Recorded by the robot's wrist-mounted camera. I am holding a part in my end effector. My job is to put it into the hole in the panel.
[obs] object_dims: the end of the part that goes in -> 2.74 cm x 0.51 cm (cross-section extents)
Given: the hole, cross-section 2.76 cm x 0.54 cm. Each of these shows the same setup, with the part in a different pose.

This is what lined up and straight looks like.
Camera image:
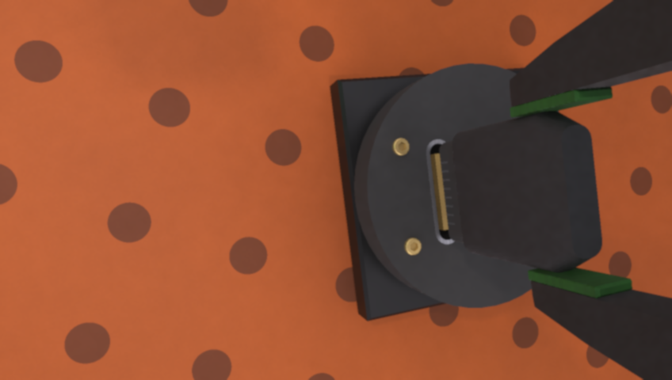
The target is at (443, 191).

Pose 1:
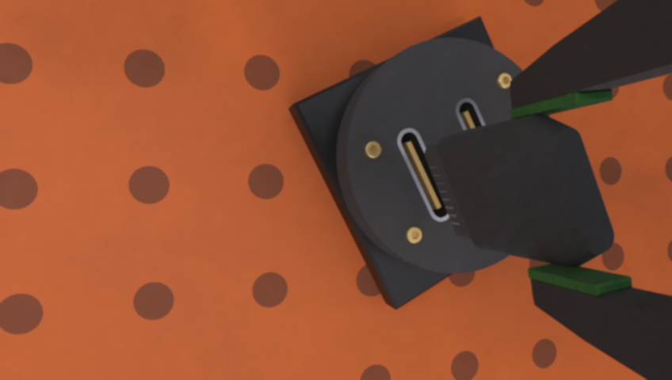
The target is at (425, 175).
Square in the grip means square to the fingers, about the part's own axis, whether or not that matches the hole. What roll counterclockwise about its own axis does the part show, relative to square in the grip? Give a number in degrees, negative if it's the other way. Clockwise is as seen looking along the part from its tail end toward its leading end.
17.0
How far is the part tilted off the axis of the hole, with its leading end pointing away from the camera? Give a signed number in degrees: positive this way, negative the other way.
-2.5
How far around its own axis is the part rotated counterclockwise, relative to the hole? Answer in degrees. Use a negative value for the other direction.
-2.9
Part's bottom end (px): (447, 191)

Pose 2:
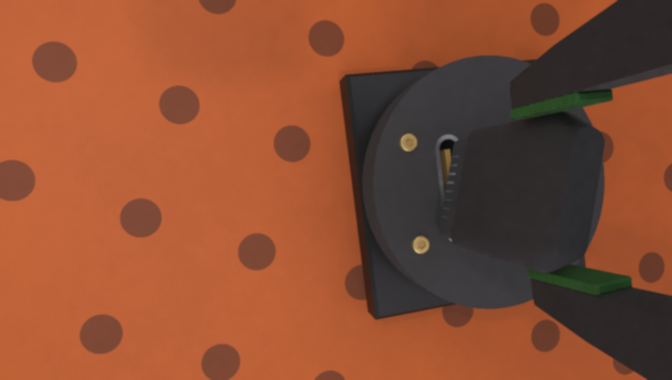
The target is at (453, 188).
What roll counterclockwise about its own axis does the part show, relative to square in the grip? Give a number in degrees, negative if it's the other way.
-17.4
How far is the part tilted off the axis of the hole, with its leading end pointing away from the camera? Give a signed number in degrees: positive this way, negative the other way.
-3.2
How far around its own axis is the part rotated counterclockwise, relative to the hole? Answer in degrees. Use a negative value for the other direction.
-17.5
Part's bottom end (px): (454, 188)

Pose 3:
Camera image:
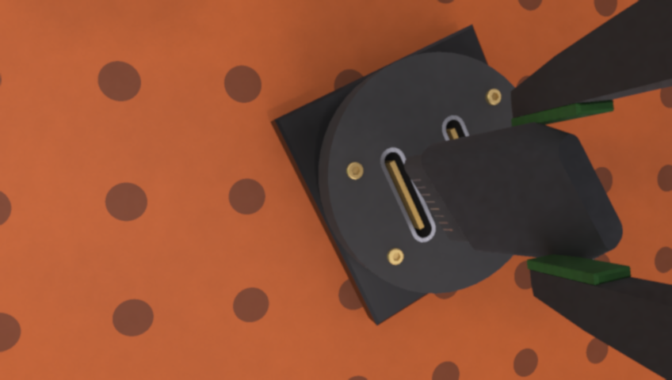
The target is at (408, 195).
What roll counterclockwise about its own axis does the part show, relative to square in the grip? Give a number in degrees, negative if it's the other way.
30.0
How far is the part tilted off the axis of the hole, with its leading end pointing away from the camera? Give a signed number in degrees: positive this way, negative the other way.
-10.3
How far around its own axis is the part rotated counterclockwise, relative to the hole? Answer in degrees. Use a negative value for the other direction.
9.5
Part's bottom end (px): (432, 199)

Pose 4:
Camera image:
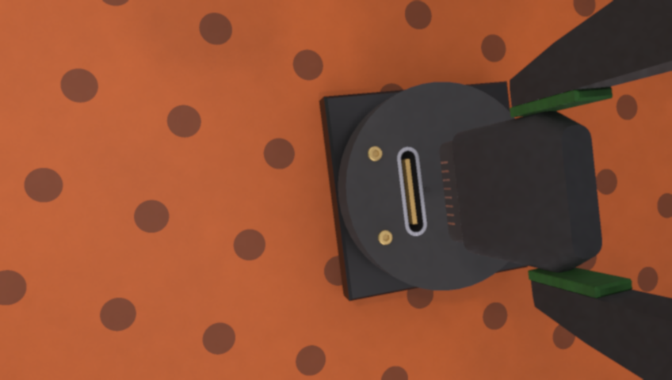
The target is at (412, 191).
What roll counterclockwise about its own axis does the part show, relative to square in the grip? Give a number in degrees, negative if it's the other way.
0.0
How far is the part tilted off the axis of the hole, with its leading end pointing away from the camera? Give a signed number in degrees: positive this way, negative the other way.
-2.8
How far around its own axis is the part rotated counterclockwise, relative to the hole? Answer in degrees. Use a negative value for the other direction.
0.0
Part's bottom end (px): (451, 191)

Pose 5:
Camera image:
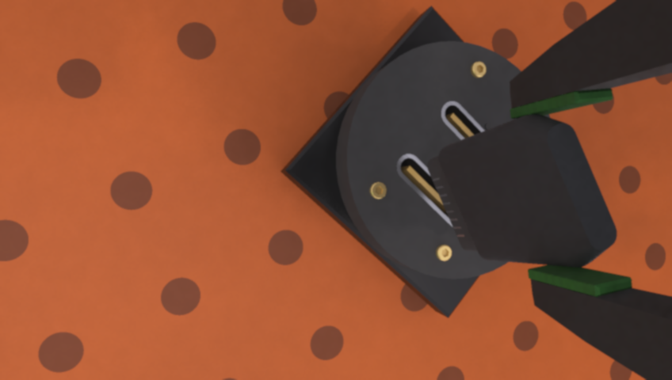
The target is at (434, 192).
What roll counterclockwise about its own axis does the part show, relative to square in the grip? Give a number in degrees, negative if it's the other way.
15.7
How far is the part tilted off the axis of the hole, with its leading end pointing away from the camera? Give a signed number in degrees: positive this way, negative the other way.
-0.3
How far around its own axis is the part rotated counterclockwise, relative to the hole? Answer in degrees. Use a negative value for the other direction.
-25.4
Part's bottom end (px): (451, 204)

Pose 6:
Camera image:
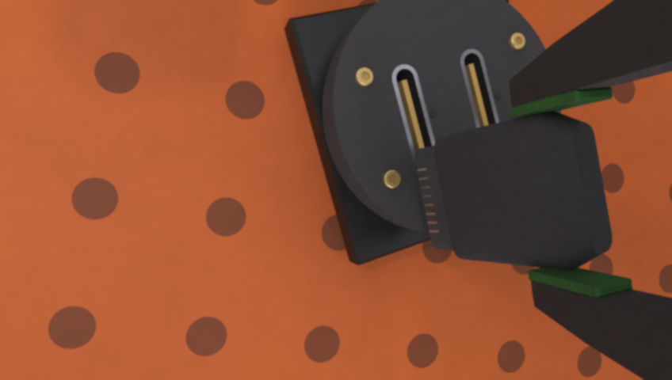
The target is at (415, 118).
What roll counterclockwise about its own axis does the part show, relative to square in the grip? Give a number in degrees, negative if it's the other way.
4.3
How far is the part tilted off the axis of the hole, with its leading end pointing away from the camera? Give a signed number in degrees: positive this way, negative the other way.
-13.3
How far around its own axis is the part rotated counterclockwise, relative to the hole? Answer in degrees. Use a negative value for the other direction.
-4.4
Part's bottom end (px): (429, 198)

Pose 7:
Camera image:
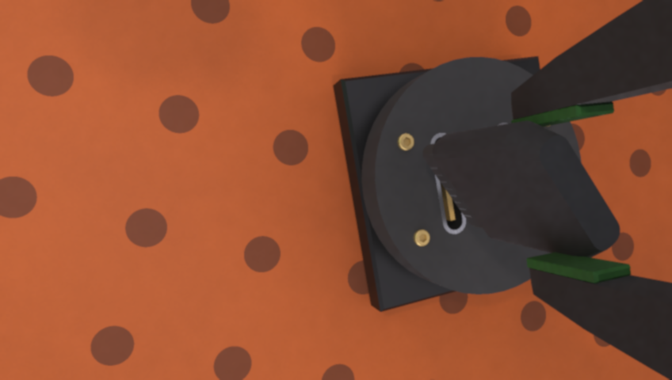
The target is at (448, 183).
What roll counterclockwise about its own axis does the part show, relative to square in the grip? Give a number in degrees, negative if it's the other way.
31.4
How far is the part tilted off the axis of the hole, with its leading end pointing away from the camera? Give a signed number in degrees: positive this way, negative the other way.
0.9
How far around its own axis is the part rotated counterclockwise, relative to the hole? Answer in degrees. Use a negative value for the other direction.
28.6
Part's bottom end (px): (453, 185)
